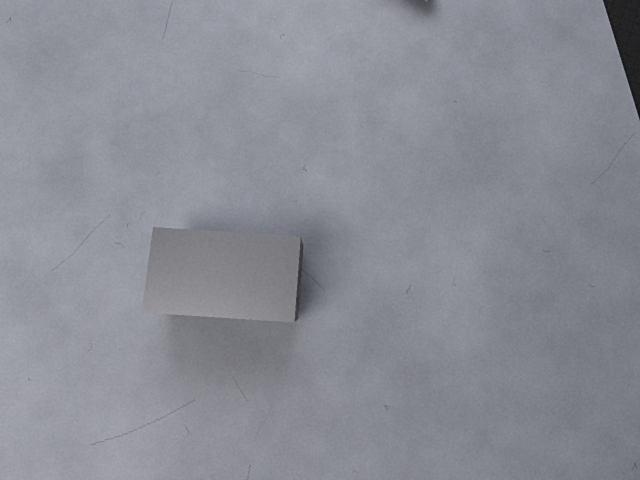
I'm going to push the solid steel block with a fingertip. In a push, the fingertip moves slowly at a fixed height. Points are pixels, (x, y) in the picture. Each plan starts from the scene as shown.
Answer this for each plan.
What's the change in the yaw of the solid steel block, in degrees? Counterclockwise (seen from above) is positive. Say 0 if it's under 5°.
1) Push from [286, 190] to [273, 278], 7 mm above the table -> -37
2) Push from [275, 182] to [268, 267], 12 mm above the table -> -30
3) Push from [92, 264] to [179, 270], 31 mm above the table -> 0
